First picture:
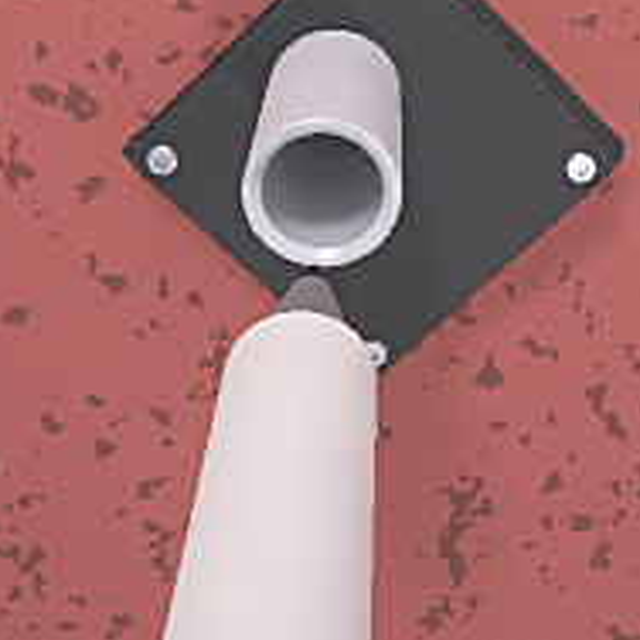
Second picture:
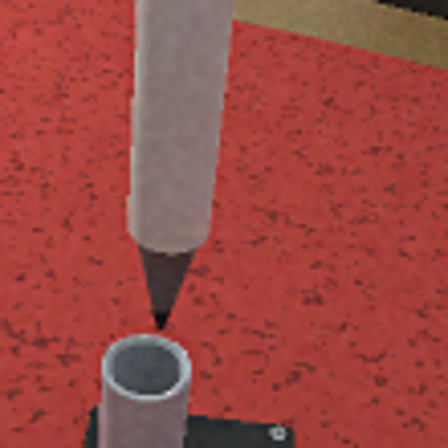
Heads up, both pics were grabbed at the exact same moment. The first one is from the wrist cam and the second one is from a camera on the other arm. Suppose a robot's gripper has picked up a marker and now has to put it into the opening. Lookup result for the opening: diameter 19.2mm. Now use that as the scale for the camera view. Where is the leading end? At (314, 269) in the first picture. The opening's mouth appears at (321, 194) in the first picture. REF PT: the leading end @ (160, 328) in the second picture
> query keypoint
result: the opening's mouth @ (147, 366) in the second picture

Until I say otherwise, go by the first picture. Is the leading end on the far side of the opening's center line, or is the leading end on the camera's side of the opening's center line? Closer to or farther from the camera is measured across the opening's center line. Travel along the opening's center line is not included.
far side
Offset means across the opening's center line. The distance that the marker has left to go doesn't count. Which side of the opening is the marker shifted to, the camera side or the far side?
The far side, 4.3 mm.
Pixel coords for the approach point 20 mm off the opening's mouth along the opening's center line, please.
(315, 247)
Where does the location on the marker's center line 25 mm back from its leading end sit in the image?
(304, 352)
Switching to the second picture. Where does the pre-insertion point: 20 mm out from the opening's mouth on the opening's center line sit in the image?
(150, 312)
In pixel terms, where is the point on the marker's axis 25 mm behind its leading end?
(166, 252)
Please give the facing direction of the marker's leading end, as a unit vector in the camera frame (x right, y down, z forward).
[-0.03, 0.68, 0.73]
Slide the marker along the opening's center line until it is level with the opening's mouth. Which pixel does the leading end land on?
(156, 376)
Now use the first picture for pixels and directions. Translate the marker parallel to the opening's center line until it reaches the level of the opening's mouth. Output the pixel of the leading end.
(320, 220)
